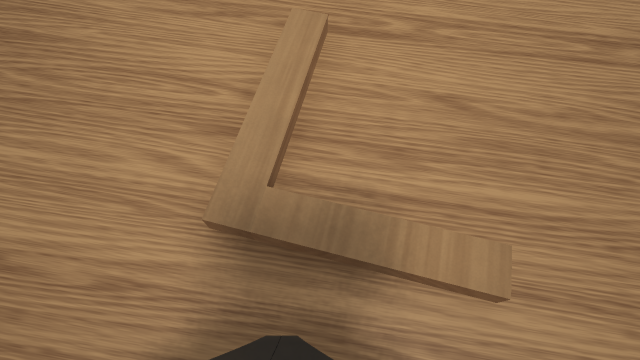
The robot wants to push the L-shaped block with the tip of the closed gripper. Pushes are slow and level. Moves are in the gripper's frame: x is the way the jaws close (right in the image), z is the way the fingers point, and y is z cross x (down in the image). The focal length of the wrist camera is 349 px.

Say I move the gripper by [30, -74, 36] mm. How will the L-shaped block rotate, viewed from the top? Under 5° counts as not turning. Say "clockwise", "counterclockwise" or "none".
counterclockwise
